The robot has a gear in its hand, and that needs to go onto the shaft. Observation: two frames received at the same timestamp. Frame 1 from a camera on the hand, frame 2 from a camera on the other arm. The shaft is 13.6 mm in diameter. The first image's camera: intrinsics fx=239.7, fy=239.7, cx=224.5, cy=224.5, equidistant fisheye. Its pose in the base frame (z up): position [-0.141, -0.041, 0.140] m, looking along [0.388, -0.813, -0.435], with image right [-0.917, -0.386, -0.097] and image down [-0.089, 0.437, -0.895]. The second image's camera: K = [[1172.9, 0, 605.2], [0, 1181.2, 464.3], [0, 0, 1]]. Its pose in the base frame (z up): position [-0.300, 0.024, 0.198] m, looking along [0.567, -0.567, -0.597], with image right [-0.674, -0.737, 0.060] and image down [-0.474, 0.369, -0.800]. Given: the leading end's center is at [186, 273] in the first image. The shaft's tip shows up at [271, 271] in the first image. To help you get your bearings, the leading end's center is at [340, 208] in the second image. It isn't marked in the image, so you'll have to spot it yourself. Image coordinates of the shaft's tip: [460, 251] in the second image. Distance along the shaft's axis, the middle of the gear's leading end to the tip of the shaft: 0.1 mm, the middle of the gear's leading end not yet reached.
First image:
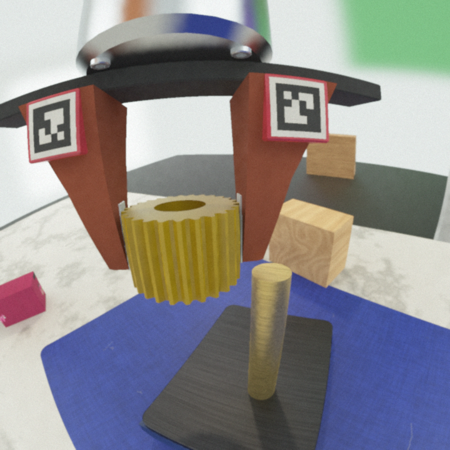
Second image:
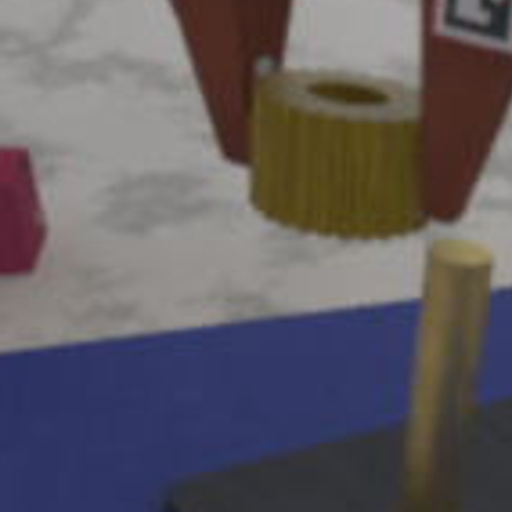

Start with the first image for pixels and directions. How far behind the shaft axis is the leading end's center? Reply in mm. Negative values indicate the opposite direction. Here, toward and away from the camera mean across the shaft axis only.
0

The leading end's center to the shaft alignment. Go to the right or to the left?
right

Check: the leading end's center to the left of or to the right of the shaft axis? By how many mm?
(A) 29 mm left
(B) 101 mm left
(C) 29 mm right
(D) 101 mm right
A

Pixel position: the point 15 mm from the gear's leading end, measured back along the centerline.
[182, 231]

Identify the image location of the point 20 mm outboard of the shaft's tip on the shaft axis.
[274, 214]

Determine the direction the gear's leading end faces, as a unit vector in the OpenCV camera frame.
[0.03, 0.96, 0.29]

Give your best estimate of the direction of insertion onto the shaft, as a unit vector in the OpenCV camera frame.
[0.03, 0.96, 0.29]

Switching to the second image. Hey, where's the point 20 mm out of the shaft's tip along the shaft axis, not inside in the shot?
[473, 152]

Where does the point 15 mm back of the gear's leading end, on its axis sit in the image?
[345, 136]

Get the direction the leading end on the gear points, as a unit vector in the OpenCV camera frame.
[-0.18, 0.85, 0.49]

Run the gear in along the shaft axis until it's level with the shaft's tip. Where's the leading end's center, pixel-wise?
[340, 209]

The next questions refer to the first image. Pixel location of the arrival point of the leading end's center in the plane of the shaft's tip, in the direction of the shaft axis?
[186, 274]

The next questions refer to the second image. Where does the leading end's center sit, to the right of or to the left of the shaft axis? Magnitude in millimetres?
25 mm left
